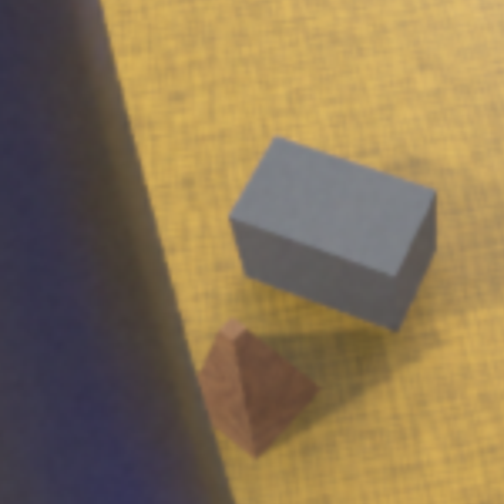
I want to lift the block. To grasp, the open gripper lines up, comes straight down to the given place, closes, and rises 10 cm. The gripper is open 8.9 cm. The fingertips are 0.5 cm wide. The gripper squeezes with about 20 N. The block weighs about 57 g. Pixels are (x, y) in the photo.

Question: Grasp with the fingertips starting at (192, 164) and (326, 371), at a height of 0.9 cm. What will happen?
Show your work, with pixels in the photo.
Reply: Way in: clear.
The fingers overlap it by 2.8 cm from their tips.
They meet a corner or a slope.
That's too steep for friction to hold.
Answer: It slips out as the fingers close.
